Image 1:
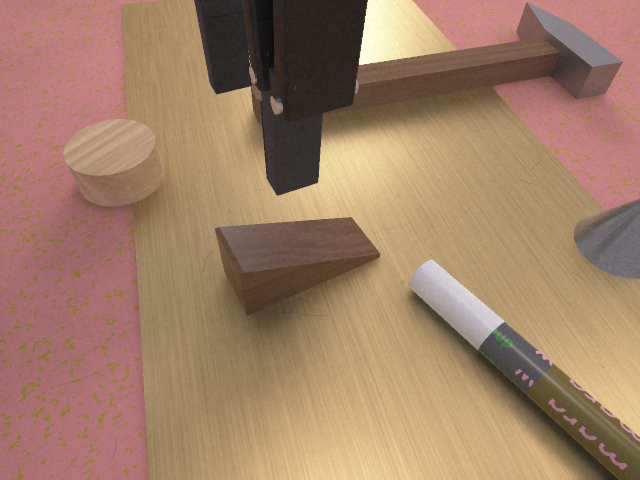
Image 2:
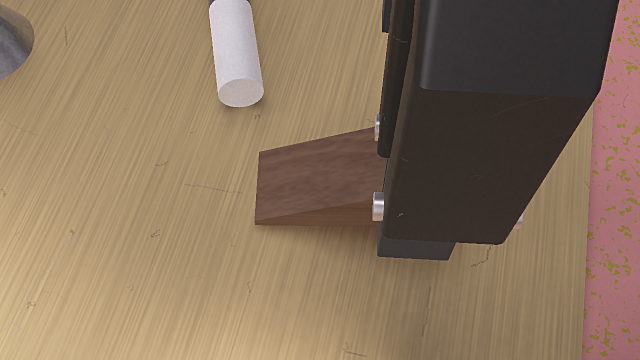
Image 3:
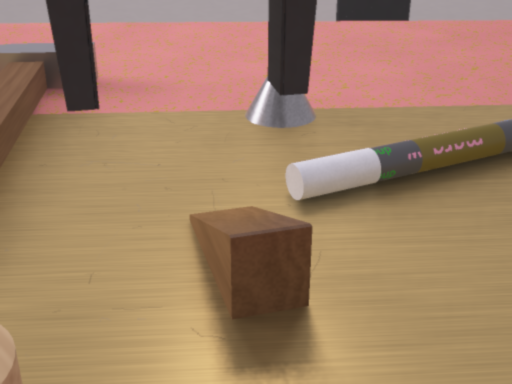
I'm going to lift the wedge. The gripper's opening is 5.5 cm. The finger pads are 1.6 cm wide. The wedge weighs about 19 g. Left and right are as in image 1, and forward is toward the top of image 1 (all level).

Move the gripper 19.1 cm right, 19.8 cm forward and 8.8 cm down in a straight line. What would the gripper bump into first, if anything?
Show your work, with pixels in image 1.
Path of the gripper's tip: (258, 127) to (526, 69)
Height above the table: 6.9 cm to -1.9 cm
After 16.8 cm, a finger hits the hammer at (441, 60).
Answer: The hammer
